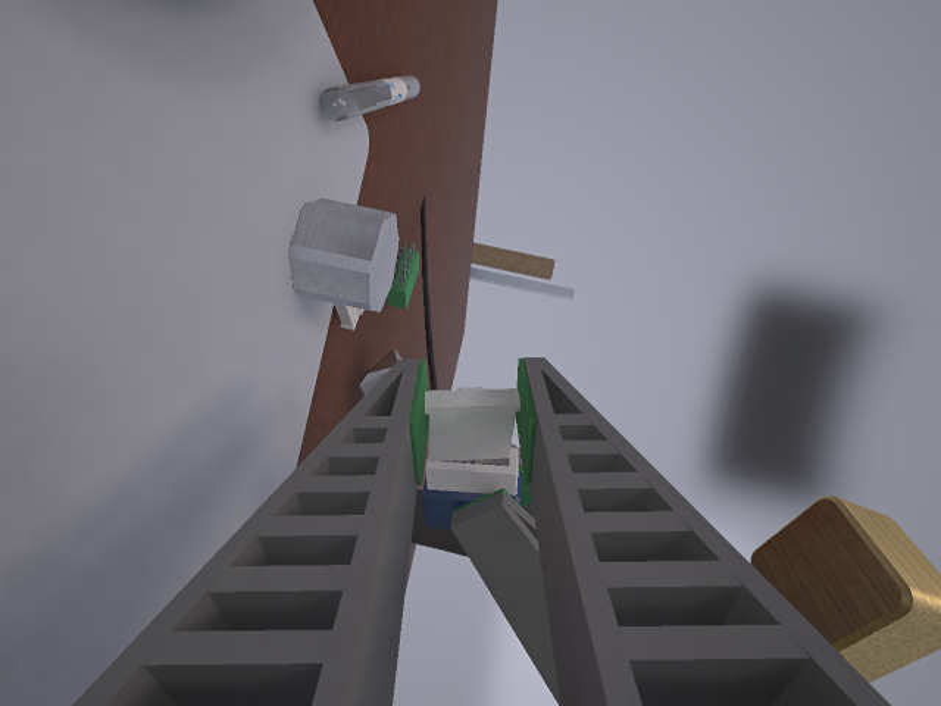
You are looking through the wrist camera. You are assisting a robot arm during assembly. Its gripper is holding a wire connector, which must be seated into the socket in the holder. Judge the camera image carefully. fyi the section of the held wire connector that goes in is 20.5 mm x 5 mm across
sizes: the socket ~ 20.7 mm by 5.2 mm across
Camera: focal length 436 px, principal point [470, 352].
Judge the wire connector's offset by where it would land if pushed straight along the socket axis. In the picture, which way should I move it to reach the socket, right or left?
right

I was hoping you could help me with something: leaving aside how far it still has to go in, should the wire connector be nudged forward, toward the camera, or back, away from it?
back

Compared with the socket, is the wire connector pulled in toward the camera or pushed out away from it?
Pulled in

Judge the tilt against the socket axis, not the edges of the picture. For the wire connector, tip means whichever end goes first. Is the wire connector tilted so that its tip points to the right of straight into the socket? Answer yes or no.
no

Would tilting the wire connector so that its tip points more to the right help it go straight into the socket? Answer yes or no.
yes

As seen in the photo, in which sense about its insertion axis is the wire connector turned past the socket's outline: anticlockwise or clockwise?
anticlockwise

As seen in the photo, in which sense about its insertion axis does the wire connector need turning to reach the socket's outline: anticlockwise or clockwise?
clockwise

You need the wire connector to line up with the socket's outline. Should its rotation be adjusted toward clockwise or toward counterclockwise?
It should be adjusted toward clockwise.

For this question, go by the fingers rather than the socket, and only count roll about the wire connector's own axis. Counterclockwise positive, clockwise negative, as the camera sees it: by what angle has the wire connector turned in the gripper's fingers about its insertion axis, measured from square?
5°

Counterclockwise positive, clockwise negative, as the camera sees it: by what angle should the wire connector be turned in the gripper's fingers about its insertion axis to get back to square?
-5°

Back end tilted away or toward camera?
toward

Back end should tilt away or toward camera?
away
